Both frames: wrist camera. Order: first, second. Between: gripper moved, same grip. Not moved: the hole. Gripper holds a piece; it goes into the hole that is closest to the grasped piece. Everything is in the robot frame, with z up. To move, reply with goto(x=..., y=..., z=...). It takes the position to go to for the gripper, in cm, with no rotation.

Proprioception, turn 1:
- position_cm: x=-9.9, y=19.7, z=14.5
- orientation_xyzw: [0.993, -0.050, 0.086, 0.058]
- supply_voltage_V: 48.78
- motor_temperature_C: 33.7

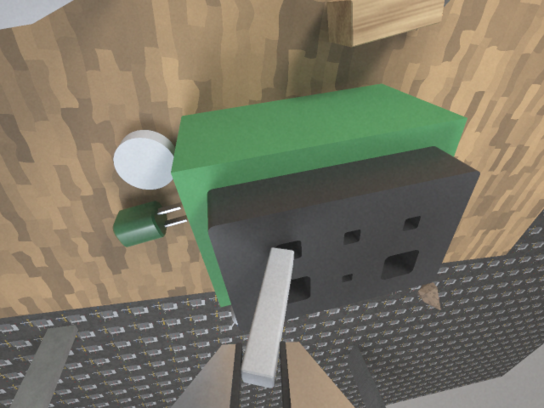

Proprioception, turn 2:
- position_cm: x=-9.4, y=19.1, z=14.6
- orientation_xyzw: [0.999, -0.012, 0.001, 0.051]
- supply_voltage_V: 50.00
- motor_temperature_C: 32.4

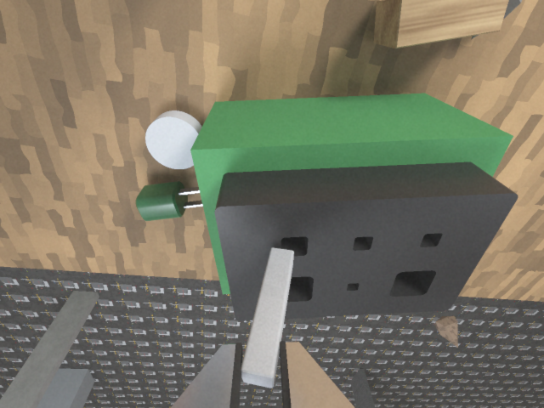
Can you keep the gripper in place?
goto(x=-9.4, y=19.1, z=14.6)
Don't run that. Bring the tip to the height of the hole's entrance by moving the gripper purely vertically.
goto(x=-9.4, y=19.1, z=14.5)
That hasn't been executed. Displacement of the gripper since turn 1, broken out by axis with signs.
x=0.5, y=-0.6, z=0.1
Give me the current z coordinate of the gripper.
14.6 cm
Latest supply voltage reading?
50.00 V
